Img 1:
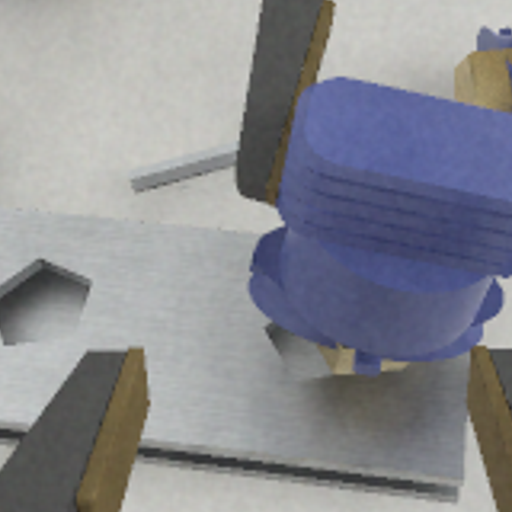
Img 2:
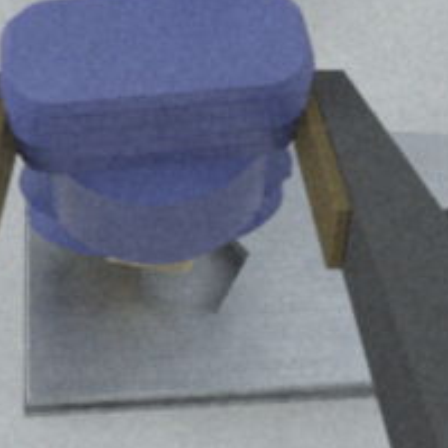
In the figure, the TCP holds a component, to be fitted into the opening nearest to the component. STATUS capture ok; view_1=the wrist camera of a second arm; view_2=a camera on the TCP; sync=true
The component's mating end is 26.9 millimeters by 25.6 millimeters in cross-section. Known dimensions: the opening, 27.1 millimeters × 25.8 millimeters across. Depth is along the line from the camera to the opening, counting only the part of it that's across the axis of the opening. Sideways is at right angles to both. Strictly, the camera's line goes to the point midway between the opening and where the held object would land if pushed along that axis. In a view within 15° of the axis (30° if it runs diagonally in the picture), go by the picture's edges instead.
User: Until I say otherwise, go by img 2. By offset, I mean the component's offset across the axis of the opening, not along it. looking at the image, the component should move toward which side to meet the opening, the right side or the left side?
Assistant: the right side

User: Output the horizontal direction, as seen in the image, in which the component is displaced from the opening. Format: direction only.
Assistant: left

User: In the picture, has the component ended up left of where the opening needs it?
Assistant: Yes

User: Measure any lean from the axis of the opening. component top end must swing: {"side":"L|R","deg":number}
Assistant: {"side":"R","deg":9.4}

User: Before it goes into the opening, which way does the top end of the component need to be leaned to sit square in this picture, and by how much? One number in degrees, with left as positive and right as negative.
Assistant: -9.4°

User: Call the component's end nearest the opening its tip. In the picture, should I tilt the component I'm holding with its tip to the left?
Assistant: Yes

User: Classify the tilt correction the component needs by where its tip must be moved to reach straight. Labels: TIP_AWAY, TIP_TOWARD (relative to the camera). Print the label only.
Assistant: TIP_TOWARD

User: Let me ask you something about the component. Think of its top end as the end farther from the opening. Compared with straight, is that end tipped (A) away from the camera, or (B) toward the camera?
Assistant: B
